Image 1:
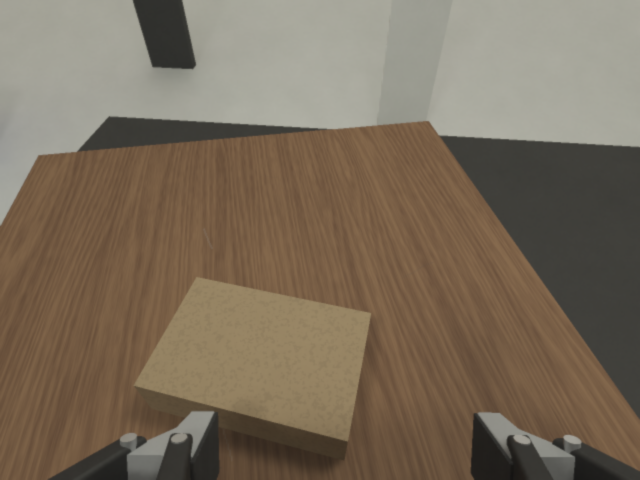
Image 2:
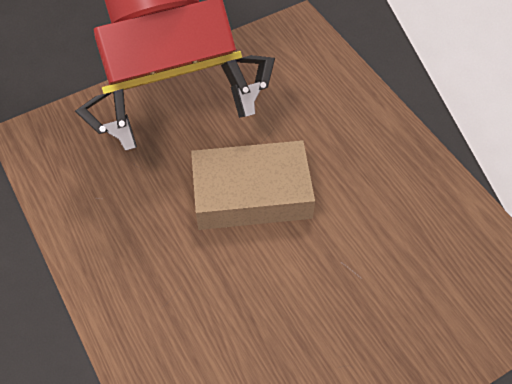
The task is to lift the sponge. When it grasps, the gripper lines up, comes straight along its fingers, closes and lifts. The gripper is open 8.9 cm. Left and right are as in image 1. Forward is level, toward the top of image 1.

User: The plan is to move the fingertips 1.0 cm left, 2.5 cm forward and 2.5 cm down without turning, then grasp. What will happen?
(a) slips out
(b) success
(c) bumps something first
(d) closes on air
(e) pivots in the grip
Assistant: c

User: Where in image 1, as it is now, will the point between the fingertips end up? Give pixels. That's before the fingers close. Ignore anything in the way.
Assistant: [316, 399]

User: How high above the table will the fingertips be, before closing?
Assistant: 1.9 cm
